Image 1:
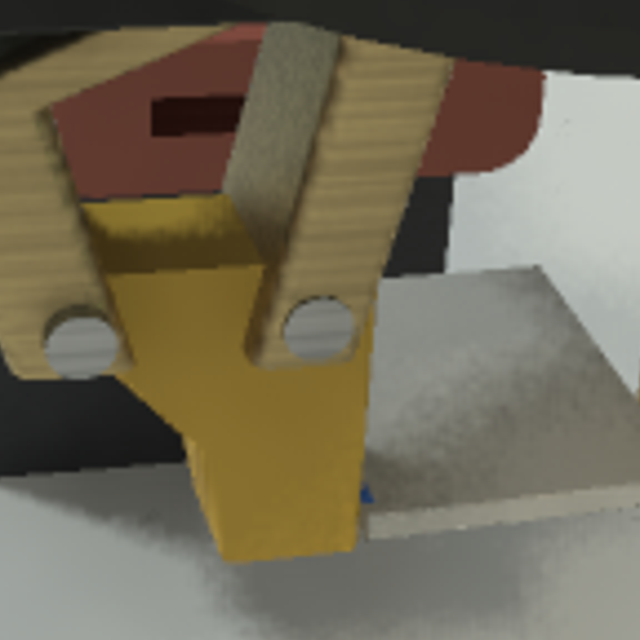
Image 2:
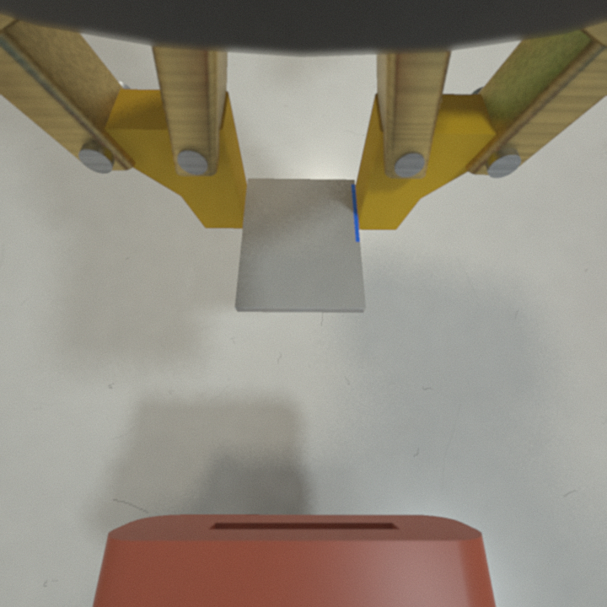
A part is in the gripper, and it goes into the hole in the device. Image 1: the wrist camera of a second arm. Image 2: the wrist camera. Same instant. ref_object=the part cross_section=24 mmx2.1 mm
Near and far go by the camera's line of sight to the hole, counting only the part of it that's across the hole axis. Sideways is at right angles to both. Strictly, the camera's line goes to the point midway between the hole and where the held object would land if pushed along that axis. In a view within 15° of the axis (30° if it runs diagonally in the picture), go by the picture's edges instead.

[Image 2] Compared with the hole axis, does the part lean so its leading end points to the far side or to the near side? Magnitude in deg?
0°

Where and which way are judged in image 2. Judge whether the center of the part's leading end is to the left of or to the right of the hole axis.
Left

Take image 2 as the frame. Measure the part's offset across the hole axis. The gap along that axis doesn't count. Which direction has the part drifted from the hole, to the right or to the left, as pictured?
It has drifted to the left.

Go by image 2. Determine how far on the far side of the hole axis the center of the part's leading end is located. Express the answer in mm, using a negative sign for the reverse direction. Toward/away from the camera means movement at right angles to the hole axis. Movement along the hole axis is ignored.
0
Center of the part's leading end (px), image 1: (398, 287)
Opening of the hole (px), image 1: (287, 110)
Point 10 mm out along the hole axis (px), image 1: (315, 157)
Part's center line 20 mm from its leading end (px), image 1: (478, 418)
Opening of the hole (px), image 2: (304, 525)
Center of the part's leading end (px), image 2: (300, 310)
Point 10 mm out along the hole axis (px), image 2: (304, 447)
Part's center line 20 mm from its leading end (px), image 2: (301, 224)
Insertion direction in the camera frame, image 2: [0.00, 0.91, -0.41]
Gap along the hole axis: 33 mm
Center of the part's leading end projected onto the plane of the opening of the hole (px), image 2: (298, 525)
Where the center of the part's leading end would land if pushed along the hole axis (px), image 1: (295, 114)
